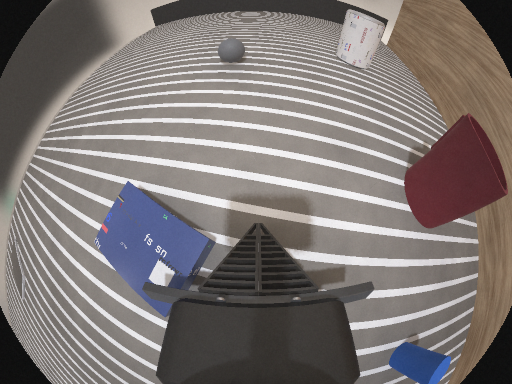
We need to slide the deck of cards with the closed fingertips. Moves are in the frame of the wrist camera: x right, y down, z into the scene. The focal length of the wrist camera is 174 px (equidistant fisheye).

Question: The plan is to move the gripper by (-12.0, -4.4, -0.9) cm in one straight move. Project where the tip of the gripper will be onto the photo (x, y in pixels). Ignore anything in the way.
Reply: (118, 168)

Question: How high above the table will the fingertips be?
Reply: 3.1 cm

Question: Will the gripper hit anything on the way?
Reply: Yes.
